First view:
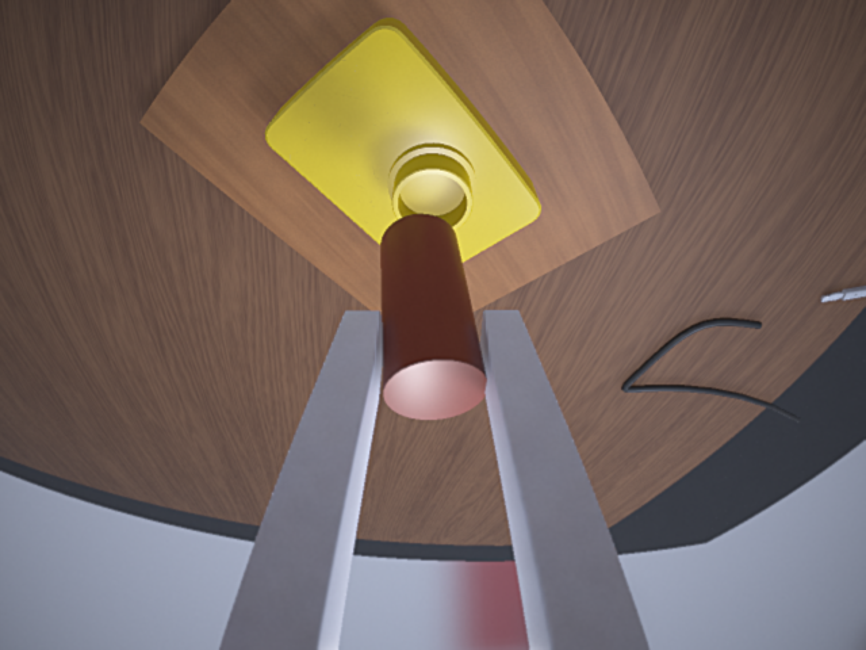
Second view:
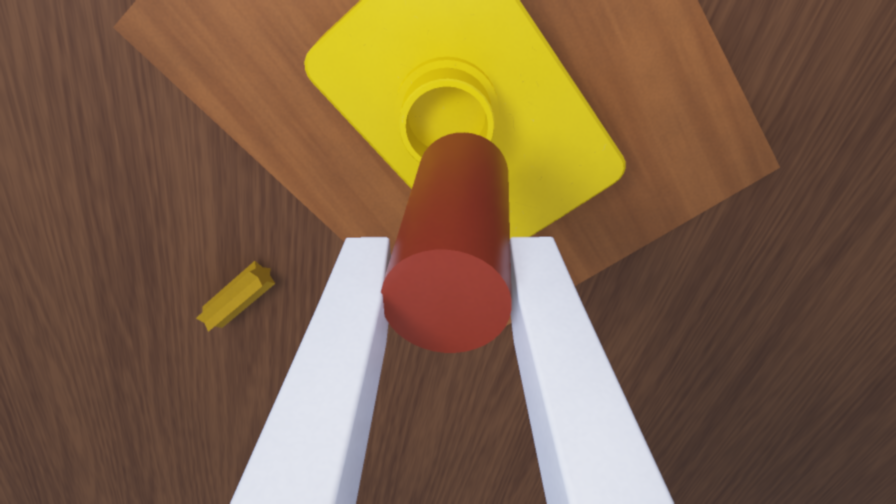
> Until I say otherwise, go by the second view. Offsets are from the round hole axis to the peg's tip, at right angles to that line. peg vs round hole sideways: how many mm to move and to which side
3.7 mm, left
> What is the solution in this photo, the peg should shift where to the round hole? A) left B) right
A
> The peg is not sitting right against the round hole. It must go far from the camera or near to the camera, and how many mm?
Near to the camera, by 2.4 mm.
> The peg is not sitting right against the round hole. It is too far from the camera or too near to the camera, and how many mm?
Too far from the camera, by 2.4 mm.
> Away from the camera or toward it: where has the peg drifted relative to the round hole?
Away from it
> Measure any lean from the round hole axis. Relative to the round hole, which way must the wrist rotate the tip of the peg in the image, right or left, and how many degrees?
Left, 5 degrees
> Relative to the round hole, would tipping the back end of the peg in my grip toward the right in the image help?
Yes
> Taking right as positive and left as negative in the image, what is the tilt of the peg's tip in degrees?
5°
